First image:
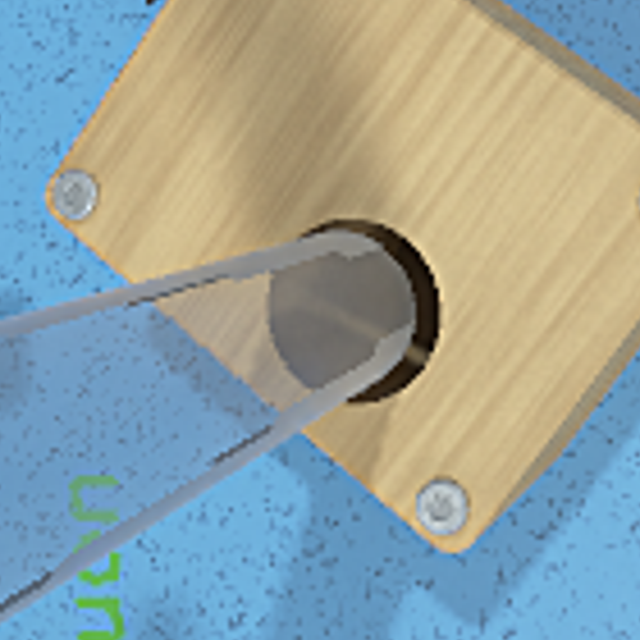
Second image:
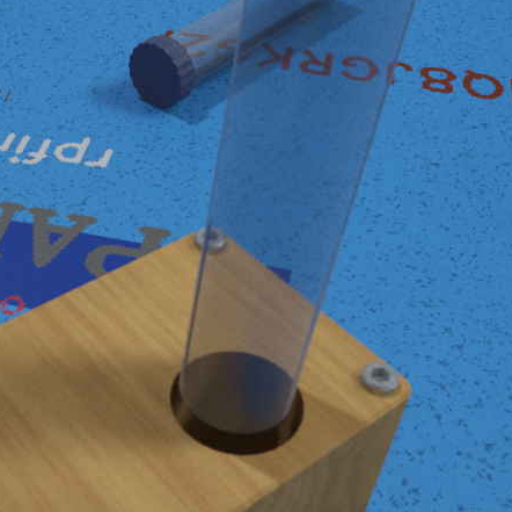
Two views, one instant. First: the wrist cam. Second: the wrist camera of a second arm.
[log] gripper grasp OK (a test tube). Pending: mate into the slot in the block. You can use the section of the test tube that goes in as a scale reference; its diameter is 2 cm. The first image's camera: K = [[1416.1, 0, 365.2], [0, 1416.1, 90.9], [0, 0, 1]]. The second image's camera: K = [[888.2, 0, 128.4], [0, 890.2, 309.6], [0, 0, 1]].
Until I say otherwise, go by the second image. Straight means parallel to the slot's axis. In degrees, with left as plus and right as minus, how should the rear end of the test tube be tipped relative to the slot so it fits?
+3°

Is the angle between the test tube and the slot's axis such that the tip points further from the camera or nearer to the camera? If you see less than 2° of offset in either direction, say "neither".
neither

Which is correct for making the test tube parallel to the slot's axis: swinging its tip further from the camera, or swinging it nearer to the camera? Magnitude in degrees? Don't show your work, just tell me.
Further, 1°
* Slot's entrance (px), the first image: [352, 311]
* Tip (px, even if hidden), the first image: [342, 308]
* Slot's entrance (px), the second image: [236, 400]
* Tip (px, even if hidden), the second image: [234, 391]
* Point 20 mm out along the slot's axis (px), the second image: [250, 322]
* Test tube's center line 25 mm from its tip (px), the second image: [259, 287]
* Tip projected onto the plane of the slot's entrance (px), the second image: [233, 401]
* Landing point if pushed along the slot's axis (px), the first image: [349, 306]
